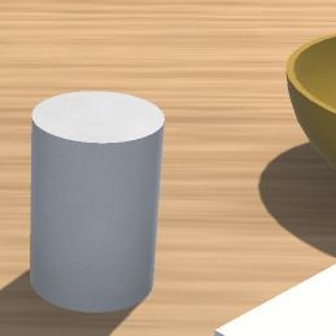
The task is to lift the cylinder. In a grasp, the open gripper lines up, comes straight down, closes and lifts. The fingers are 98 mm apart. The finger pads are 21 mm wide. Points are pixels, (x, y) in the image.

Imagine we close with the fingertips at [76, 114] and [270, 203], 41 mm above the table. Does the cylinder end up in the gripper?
No.
